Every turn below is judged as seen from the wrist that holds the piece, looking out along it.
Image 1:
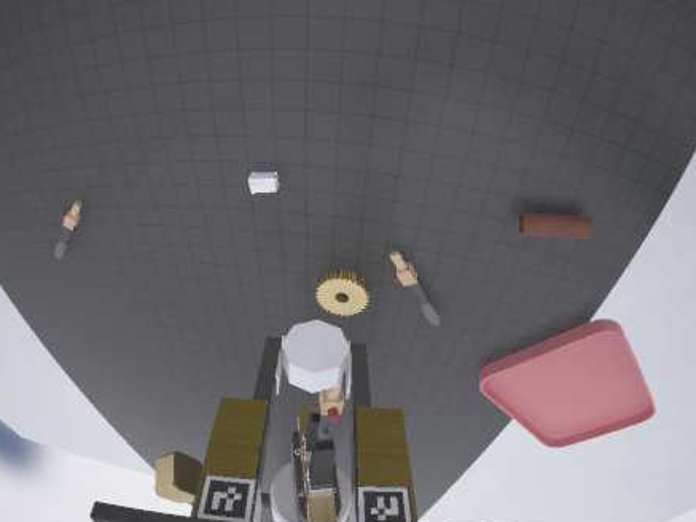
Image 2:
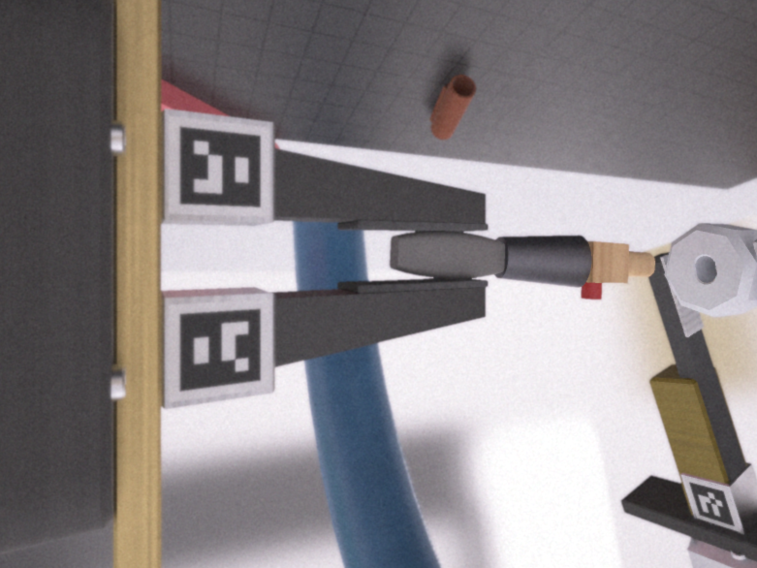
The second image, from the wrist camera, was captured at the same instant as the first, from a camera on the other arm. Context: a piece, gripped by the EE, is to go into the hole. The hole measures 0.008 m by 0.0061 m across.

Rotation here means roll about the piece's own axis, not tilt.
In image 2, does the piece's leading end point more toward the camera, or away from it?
away
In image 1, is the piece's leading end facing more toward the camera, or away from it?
toward
